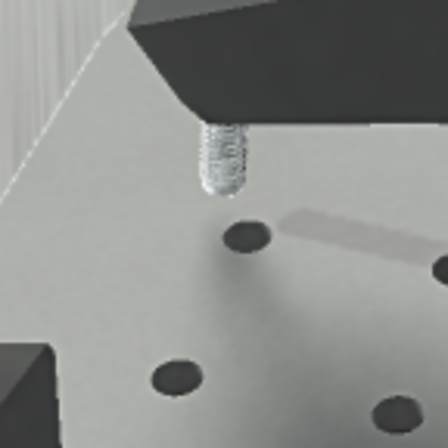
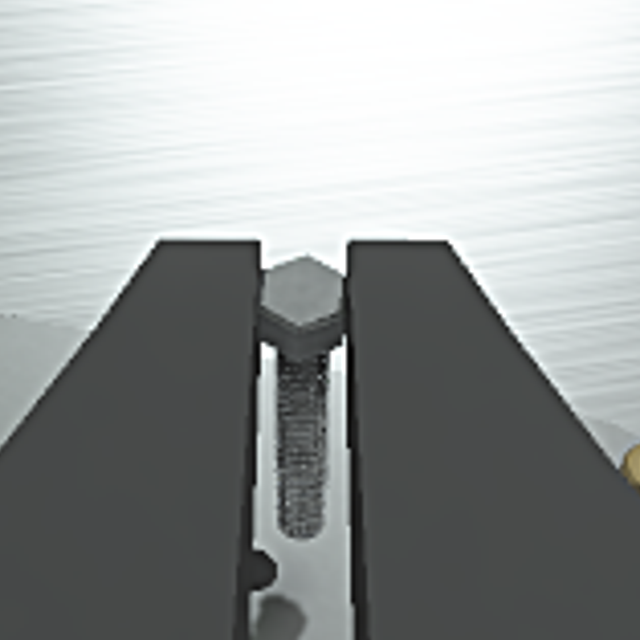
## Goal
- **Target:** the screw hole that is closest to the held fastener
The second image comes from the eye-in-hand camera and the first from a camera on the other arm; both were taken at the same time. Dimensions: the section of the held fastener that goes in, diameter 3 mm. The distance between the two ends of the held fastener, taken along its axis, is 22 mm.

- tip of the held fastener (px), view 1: (223, 181)
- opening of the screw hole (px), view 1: (247, 236)
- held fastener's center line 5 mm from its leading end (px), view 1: (224, 132)
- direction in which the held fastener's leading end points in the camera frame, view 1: [-0.12, 0.62, 0.78]
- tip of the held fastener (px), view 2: (301, 520)
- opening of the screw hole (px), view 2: (250, 569)
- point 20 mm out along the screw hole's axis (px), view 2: (300, 331)
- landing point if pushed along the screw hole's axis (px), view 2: (295, 545)
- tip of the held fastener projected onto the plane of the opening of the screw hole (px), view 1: (226, 207)
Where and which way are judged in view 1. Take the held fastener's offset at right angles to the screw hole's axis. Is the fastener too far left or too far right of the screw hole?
left
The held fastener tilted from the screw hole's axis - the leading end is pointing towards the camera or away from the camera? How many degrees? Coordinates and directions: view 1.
10° away
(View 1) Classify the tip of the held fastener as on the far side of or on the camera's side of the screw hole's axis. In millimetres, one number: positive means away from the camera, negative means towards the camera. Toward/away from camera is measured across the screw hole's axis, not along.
3
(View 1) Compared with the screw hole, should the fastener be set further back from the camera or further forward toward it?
Further forward
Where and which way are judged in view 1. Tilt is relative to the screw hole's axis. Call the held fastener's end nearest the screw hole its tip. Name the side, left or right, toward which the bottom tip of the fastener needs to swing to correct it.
right
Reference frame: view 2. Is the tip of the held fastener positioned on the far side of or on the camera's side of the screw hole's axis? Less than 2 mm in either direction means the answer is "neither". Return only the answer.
far side
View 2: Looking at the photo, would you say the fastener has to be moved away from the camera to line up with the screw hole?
No
